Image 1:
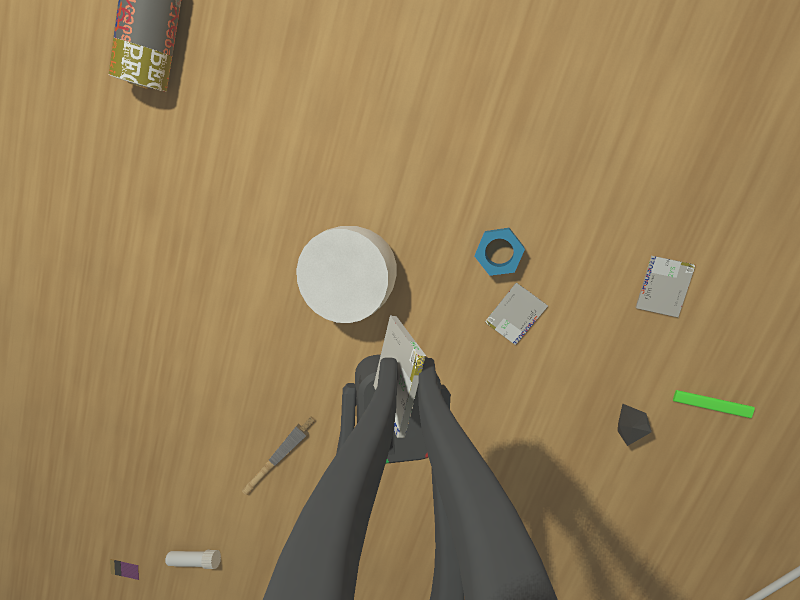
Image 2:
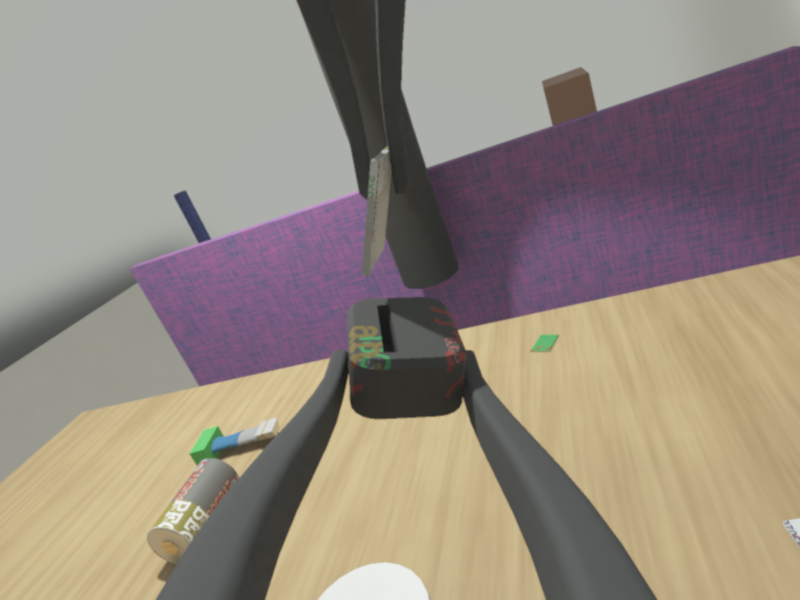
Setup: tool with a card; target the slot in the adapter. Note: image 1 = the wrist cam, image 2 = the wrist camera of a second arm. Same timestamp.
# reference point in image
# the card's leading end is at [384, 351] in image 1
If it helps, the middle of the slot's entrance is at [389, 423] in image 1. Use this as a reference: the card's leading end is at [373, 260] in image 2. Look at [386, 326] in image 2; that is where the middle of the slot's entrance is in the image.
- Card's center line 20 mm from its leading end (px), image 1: [400, 378]
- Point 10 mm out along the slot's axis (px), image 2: [386, 291]
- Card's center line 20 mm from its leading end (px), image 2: [379, 195]
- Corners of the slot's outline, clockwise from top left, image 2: [376, 305], [389, 304], [398, 352], [383, 352]
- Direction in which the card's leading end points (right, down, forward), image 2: [-0.10, 0.90, 0.43]
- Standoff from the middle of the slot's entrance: 7 mm
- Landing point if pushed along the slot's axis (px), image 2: [373, 280]
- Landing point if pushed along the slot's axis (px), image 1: [382, 343]
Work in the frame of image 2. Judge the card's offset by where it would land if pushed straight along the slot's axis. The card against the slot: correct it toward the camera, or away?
toward the camera
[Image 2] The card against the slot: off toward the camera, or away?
away
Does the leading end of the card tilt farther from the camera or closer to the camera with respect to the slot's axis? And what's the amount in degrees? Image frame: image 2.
0°
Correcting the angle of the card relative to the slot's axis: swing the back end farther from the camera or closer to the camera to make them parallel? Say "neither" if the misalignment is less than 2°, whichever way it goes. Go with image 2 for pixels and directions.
neither
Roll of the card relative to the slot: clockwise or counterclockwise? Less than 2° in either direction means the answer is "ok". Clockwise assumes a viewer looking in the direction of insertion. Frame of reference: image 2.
Clockwise
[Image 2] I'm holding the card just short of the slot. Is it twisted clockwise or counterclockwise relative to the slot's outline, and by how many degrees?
Clockwise, 14 degrees.
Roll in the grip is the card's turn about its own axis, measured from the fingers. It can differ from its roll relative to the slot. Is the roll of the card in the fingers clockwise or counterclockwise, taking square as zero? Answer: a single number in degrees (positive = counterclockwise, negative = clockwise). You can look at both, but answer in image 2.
-14
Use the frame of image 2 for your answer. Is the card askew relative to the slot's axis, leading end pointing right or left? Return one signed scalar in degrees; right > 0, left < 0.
-5
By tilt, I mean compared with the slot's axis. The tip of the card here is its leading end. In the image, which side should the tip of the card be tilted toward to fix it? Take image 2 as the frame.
Right
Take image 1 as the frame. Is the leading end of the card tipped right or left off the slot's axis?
Left
